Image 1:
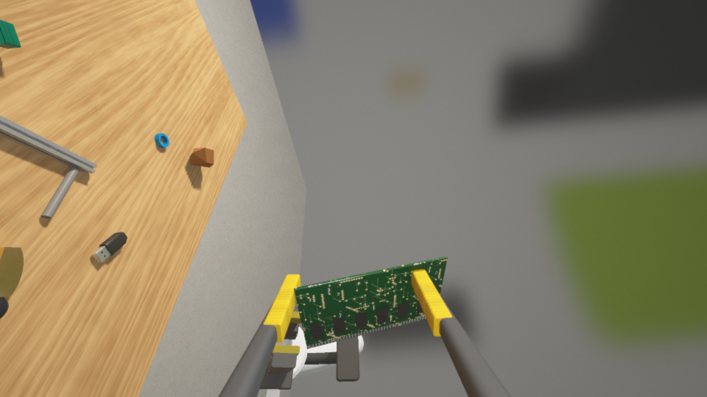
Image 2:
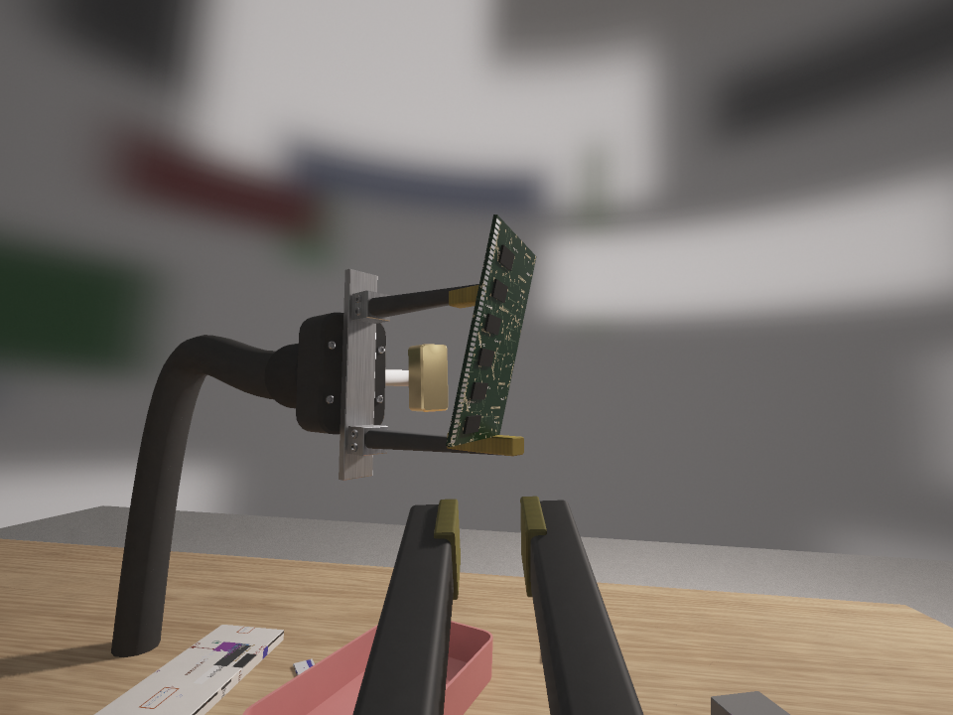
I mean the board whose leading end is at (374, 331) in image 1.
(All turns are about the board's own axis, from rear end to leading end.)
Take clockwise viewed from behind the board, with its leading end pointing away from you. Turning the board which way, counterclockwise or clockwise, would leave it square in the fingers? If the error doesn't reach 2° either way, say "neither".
Clockwise
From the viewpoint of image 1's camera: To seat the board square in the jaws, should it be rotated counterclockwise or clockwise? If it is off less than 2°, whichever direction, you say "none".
Clockwise
